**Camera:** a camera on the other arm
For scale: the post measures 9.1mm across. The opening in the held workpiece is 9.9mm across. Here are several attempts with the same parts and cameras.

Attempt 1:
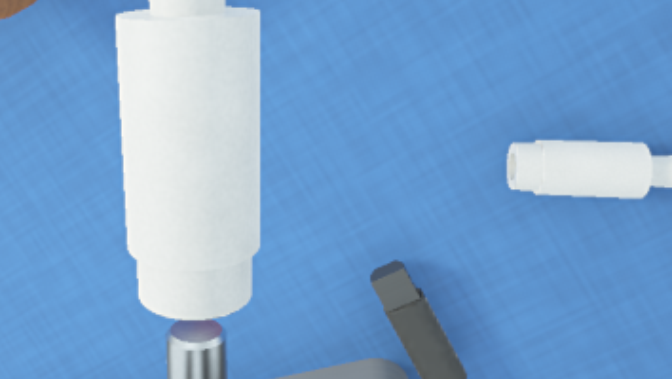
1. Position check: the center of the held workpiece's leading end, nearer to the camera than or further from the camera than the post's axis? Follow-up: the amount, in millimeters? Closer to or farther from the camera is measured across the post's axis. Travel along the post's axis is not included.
0.0 mm
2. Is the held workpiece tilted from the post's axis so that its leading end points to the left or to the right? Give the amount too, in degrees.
0 degrees
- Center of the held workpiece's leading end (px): (195, 293)
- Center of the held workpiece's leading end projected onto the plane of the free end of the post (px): (196, 329)

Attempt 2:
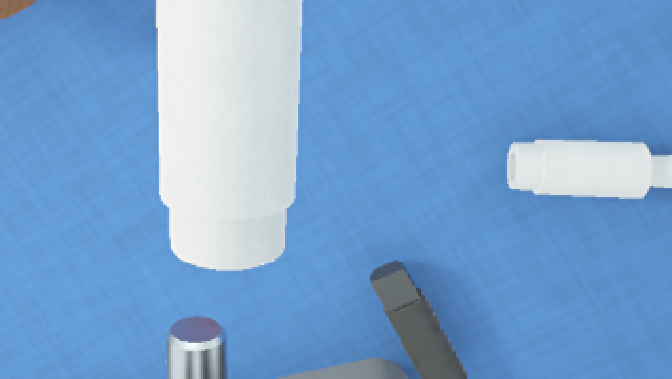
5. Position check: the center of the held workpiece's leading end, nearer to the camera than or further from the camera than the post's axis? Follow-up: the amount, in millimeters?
1.5 mm further
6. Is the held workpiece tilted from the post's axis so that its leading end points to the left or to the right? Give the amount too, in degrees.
1 degree left
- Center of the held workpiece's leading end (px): (227, 245)
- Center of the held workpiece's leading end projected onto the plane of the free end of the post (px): (228, 324)

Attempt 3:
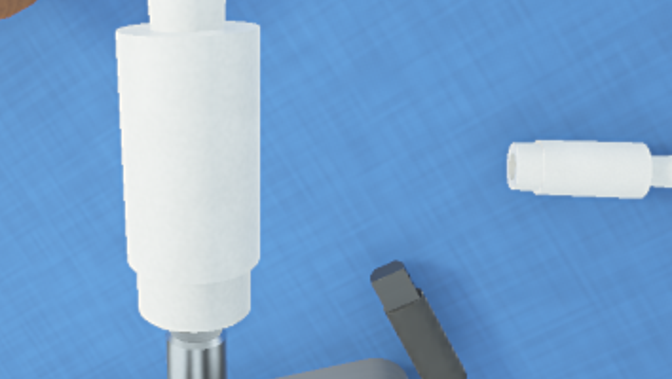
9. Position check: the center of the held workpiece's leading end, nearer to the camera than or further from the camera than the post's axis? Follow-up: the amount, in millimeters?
0.0 mm
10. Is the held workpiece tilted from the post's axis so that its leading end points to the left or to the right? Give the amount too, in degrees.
0 degrees
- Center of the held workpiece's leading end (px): (194, 305)
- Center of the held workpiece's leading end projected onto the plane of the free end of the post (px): (195, 329)

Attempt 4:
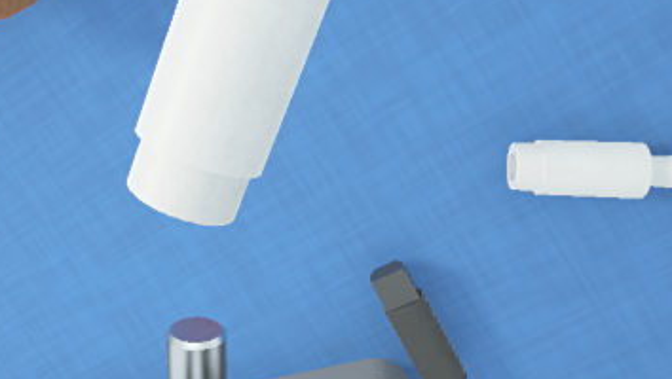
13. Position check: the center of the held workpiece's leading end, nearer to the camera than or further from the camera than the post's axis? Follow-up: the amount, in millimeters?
3.2 mm further
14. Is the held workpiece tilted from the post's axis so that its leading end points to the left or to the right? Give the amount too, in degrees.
21 degrees left
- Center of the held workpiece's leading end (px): (180, 200)
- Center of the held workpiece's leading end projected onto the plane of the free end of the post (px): (184, 319)

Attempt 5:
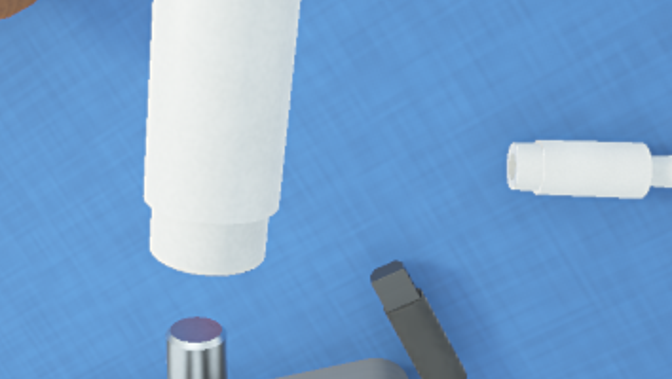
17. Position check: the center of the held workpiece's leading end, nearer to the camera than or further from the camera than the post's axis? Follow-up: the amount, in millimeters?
0.0 mm
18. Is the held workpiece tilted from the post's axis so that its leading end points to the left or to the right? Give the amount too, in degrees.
5 degrees left
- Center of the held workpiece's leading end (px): (207, 251)
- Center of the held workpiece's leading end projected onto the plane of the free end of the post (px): (208, 329)

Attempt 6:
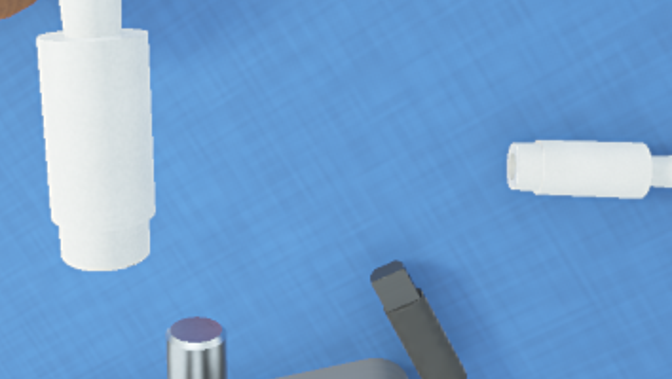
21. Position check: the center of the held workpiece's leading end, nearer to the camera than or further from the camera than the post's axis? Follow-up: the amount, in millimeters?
29.8 mm further
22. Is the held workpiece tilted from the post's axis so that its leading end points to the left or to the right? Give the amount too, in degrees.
0 degrees
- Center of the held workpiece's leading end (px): (106, 253)
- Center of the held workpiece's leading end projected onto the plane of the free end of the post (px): (106, 253)
